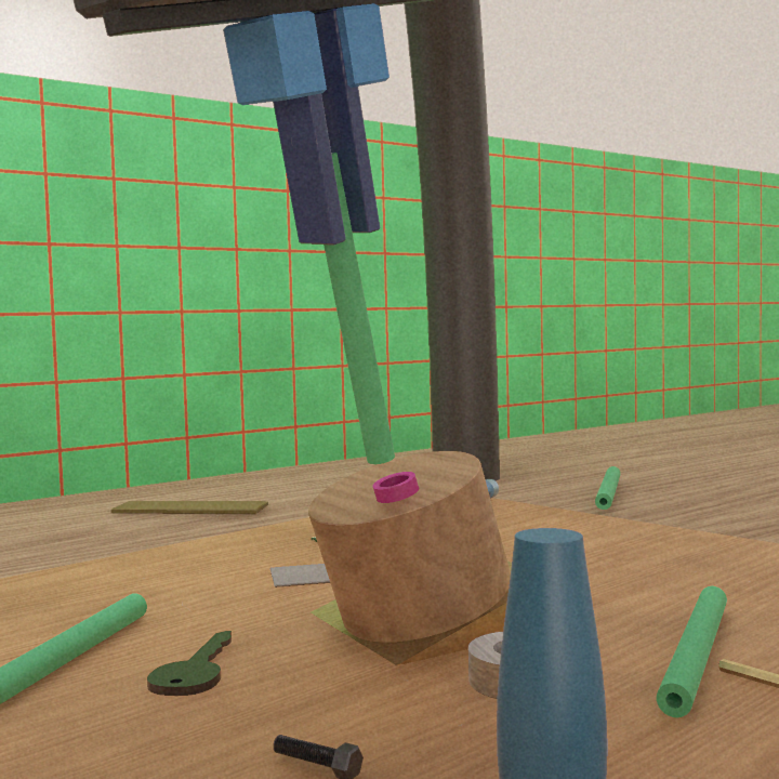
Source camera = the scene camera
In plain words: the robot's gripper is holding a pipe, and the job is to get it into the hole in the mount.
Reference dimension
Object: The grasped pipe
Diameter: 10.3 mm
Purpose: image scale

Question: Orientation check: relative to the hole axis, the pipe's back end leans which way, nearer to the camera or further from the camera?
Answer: Nearer
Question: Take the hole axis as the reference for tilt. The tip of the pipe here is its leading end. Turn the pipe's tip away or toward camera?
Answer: toward
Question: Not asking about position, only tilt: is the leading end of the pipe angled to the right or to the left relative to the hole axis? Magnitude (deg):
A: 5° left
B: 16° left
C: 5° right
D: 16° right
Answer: A
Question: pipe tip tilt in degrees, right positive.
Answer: -5
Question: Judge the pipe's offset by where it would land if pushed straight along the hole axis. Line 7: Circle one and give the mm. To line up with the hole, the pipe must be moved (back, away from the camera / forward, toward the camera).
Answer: Back, away from the camera, 7 mm
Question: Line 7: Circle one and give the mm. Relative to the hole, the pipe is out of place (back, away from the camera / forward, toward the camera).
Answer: Forward, toward the camera, 7 mm
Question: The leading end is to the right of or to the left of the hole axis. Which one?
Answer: Left
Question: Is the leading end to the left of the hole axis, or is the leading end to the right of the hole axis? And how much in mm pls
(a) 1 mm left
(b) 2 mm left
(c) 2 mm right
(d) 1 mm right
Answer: b
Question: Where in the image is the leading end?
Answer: [381, 458]
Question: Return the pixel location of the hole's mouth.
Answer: [393, 480]
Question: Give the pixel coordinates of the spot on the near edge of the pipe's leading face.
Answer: [382, 463]
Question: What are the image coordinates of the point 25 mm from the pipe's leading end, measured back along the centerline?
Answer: [368, 394]
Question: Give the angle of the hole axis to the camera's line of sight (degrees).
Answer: 73
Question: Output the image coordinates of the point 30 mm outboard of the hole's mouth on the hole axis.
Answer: [371, 404]
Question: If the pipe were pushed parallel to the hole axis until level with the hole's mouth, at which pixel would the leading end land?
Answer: [389, 487]
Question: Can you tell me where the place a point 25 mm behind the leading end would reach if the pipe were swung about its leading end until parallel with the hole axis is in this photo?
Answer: [361, 394]
